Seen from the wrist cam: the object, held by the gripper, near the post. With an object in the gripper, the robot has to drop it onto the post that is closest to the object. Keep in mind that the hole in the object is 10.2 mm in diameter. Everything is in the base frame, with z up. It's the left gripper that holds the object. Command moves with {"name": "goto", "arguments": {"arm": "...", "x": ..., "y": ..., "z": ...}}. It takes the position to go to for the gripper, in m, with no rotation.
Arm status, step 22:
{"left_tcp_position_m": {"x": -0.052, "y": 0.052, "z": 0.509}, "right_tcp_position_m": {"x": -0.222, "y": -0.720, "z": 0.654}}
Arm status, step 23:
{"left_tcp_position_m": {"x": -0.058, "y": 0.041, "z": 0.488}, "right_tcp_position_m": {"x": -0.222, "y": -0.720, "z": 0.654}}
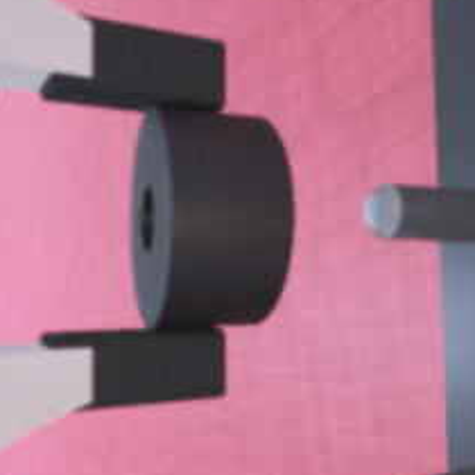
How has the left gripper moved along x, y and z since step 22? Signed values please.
{"x": -0.006, "y": -0.011, "z": -0.021}
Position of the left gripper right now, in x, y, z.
{"x": -0.058, "y": 0.041, "z": 0.488}
